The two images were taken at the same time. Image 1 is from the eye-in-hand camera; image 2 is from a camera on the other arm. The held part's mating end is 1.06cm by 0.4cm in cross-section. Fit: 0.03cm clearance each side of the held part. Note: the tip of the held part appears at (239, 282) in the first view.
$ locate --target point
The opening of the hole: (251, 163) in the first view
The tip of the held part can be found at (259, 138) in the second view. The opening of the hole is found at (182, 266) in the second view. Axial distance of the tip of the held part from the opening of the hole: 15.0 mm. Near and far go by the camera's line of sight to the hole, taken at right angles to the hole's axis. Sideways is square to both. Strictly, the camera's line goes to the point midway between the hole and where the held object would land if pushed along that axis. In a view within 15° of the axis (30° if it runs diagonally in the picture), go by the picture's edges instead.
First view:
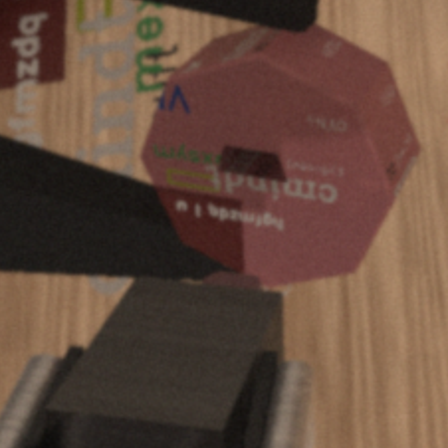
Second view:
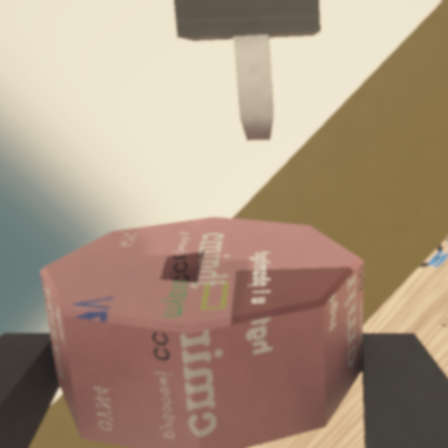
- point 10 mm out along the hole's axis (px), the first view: (223, 197)
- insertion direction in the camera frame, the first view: [0.22, -0.43, 0.87]
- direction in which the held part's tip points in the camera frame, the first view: [0.11, -0.42, 0.90]
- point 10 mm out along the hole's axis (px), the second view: (175, 188)
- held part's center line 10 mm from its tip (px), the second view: (253, 52)
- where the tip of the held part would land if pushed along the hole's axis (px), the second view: (264, 253)
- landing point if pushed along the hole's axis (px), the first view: (278, 225)
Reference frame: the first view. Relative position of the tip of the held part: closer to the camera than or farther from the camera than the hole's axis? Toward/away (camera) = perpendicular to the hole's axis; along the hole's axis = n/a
farther
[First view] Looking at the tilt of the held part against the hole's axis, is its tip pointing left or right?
left
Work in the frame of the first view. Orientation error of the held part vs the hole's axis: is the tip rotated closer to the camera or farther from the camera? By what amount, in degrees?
5° farther
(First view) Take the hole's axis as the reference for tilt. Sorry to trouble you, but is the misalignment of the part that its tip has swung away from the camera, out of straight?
Yes
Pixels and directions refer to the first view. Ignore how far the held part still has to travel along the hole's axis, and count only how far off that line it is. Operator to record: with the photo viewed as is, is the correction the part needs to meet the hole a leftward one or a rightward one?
Leftward
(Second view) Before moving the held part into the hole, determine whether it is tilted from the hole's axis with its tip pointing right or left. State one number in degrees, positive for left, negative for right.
-1
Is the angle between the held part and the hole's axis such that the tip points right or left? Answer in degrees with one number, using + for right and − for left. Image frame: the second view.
+1
